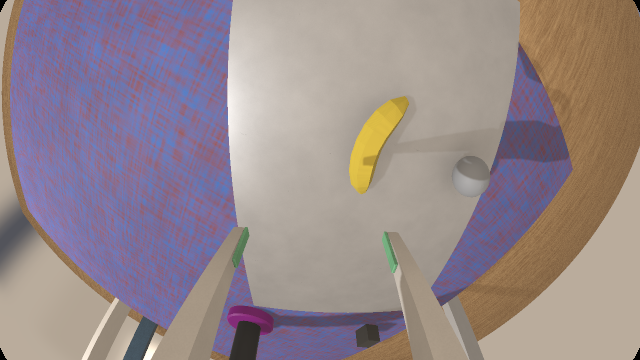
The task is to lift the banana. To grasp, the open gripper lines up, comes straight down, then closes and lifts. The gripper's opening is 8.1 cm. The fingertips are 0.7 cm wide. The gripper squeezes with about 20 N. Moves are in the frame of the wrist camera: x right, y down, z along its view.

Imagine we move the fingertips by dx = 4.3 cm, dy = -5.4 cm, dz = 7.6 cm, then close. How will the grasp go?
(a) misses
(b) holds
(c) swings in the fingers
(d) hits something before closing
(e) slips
b

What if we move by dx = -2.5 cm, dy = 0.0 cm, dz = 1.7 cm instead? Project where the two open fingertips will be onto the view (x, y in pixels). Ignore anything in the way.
[223, 223] and [339, 230]

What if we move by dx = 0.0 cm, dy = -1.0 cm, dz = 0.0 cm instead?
[248, 214] and [383, 219]

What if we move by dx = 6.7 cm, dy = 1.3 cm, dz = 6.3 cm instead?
[347, 230] and [429, 229]

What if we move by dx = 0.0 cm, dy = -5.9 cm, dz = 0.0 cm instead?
[248, 133] and [383, 137]

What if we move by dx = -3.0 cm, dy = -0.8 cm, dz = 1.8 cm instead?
[217, 212] and [332, 218]

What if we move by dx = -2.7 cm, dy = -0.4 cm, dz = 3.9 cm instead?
[232, 213] and [334, 218]
